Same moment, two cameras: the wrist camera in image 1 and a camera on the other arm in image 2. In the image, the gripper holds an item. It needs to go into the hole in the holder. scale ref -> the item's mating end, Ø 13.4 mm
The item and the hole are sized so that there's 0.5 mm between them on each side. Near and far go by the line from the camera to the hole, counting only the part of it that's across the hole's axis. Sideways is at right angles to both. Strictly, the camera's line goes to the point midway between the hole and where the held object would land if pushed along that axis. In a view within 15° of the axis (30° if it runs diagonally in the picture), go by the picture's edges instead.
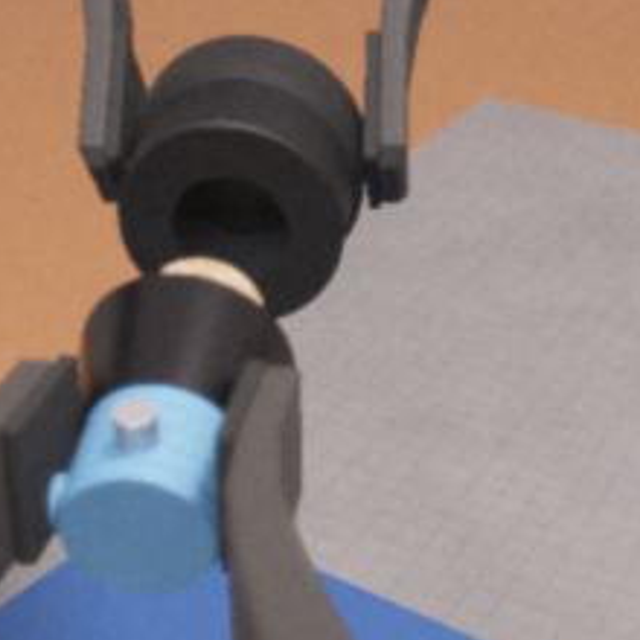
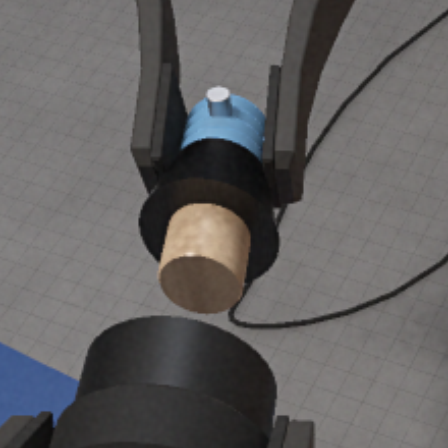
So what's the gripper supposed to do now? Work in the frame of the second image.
It's lined up and straight, so guide it straight in.
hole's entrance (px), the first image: [230, 229]
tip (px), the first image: [205, 309]
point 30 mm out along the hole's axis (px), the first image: [189, 370]
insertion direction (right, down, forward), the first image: [0.02, -0.64, 0.76]
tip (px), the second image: [200, 285]
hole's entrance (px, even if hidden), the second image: [182, 380]
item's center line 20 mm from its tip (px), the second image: [216, 199]
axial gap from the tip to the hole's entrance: 18.8 mm
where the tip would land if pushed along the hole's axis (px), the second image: [182, 378]
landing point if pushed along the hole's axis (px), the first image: [230, 226]
